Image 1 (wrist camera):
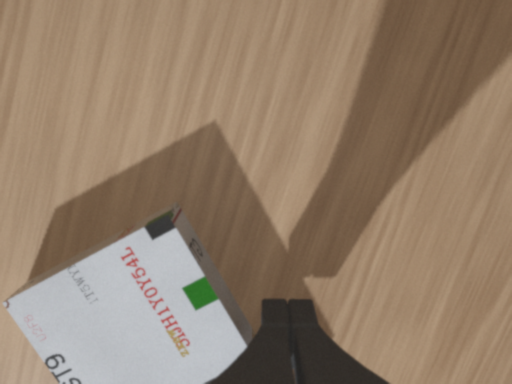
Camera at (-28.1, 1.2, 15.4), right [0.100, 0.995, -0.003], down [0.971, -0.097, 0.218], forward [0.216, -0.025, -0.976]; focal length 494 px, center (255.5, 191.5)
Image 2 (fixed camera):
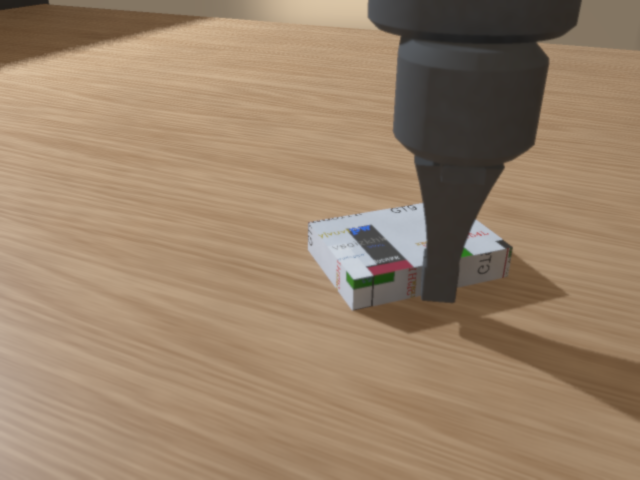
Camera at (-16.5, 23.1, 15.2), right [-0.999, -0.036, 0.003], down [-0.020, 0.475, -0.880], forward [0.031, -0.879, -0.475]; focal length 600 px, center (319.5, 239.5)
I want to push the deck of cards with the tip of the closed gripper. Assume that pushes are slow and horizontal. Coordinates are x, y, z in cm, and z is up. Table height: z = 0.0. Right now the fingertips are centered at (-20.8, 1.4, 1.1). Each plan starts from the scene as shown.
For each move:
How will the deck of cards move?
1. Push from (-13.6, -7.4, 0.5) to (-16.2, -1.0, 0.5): It slides, and turns counterclockwise by about 35° (seen from above).
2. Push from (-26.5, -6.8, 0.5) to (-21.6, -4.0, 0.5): It slides along with almost no turn.
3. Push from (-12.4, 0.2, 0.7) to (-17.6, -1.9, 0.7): It slides along with almost no turn.
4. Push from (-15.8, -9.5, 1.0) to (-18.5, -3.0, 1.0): It slides, and turns counterclockwise by about 20° (seen from above).
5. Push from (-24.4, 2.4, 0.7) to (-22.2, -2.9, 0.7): It slides, and turns counterclockwise by about 25° (seen from above).
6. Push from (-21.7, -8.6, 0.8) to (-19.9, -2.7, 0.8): It slides, and turns clockwise by about 30° (seen from above).
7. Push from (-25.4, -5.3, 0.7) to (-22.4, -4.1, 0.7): It slides along with almost no turn.
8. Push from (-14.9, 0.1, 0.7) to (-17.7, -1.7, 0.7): It slides along with almost no turn.
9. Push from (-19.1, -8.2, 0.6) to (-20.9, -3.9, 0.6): It slides, and turns clockwise by about 30° (seen from above).
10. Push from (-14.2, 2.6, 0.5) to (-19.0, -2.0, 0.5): It slides along with almost no turn.
